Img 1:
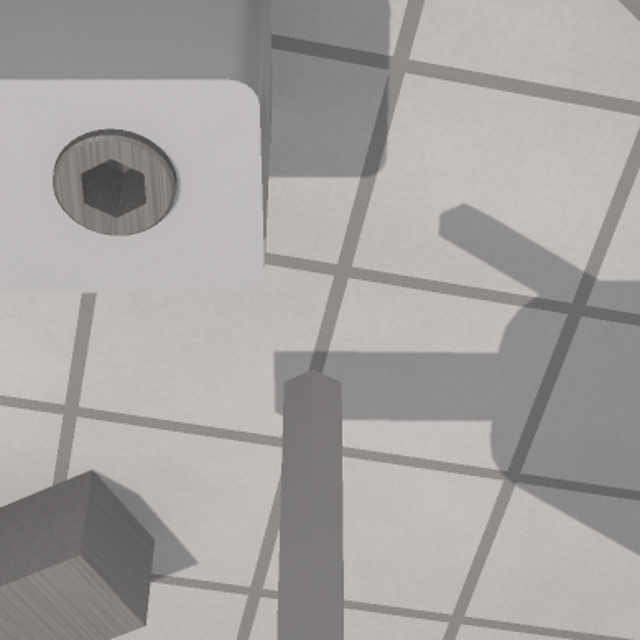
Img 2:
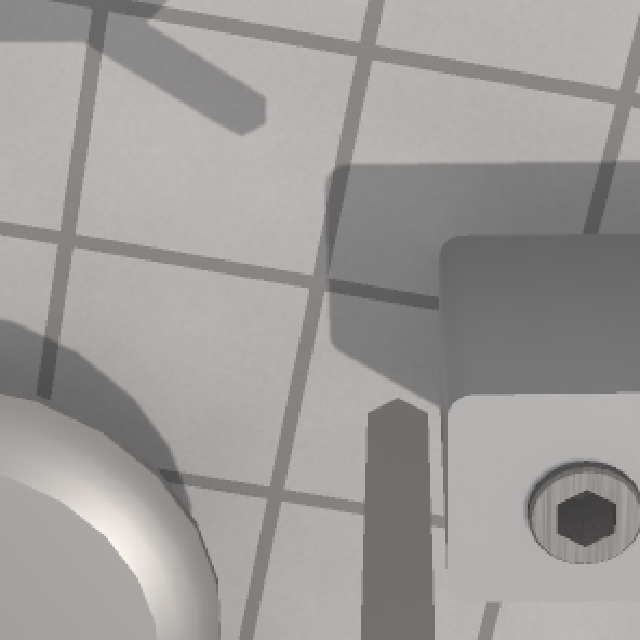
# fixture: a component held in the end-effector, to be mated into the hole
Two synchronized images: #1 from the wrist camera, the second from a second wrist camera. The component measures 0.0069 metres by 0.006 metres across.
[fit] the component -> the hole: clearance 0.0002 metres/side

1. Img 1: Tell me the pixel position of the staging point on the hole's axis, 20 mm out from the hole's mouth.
(94, 312)
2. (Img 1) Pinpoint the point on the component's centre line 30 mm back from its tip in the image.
(310, 609)
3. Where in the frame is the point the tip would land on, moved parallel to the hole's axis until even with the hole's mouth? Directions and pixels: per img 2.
(397, 369)
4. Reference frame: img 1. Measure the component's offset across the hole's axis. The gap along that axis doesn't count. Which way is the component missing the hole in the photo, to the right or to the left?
It's missing it to the right.
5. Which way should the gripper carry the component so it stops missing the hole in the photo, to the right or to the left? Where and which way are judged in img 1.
It should carry it to the left.
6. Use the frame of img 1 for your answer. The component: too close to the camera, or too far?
Too far
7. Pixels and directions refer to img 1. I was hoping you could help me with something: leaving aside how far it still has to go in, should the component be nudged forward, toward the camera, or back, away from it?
forward
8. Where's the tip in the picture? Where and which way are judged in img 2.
(397, 425)
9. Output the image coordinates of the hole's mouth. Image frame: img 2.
(586, 518)
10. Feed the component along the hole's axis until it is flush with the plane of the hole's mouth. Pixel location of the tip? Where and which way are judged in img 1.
(313, 329)
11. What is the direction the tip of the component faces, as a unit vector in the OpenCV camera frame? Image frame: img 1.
[-0.01, -0.64, 0.77]
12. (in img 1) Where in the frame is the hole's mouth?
(114, 188)
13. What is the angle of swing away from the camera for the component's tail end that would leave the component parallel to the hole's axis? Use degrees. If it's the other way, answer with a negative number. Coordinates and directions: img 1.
0.0
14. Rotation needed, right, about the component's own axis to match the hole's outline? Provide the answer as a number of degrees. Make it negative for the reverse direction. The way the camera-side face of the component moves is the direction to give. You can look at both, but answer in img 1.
-0.7
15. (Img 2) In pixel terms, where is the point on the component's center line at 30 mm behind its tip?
(397, 636)
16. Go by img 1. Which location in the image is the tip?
(312, 391)
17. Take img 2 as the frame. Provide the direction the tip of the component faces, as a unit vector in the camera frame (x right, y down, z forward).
[0.00, -0.32, 0.95]
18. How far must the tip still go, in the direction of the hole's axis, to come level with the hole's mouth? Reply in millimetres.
10.2 mm
